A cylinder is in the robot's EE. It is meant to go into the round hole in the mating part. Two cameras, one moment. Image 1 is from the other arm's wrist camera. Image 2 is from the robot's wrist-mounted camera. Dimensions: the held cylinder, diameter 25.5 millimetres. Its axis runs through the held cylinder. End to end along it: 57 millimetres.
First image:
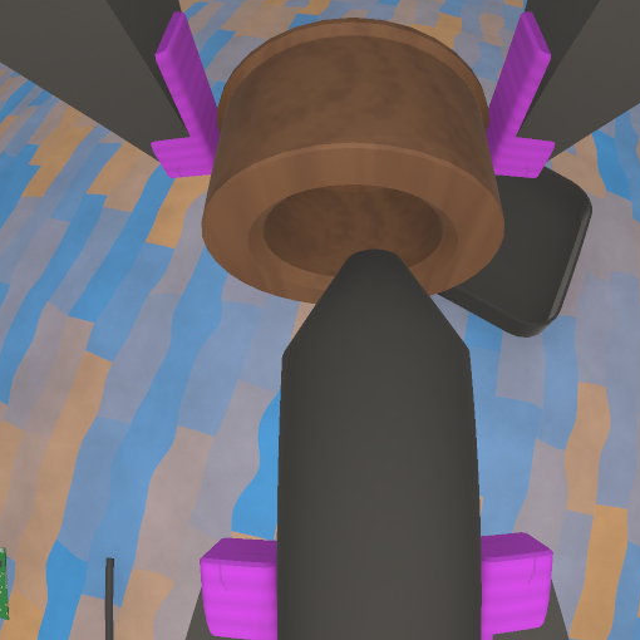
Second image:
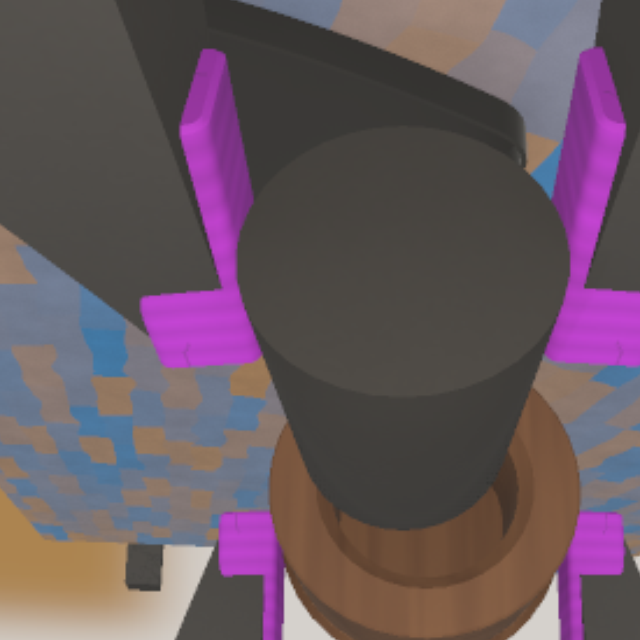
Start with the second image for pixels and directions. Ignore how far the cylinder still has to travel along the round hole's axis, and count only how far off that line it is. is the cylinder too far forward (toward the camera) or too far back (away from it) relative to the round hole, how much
too far back, 1.4 mm

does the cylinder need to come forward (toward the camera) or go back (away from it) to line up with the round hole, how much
forward, 1.4 mm

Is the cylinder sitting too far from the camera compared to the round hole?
Yes

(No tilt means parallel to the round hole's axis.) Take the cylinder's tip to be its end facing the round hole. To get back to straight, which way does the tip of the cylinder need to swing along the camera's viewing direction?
Toward the camera

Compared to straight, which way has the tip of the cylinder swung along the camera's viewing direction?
Away from the camera

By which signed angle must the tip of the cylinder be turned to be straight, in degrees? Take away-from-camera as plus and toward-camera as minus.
-2°

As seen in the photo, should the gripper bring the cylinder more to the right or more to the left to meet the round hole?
It should bring it more to the right.

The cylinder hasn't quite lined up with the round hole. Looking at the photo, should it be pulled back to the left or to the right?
It should be pulled back to the right.

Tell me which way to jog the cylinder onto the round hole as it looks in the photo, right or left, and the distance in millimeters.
Right, 3.2 millimeters
